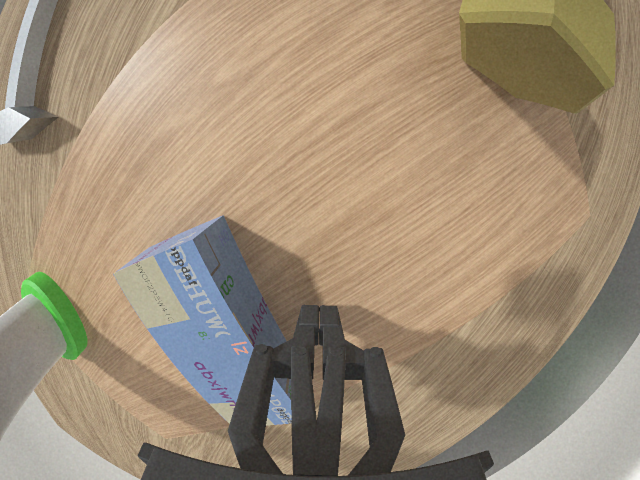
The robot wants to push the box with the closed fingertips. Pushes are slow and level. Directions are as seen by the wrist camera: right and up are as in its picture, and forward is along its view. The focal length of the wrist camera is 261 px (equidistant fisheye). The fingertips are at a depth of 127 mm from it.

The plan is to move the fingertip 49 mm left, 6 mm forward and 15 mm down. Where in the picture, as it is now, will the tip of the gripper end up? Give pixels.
(231, 335)

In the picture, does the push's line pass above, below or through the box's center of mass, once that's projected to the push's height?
Through it

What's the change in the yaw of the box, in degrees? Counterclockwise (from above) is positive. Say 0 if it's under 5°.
0

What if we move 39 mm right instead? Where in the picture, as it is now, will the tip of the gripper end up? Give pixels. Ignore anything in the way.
(394, 313)

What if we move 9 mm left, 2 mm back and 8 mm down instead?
(300, 331)

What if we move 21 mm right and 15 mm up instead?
(361, 285)

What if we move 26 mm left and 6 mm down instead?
(267, 325)

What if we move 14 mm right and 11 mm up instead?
(348, 294)
